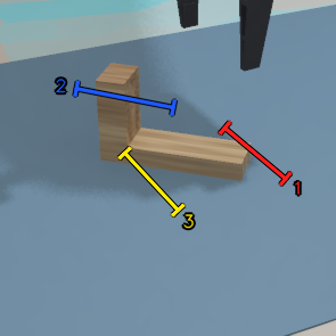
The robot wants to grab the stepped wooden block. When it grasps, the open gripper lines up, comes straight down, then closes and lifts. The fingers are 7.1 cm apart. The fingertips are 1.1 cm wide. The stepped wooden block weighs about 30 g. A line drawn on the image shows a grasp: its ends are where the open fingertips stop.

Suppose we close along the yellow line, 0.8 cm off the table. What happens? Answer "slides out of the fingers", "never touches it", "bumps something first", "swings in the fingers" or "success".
bumps something first
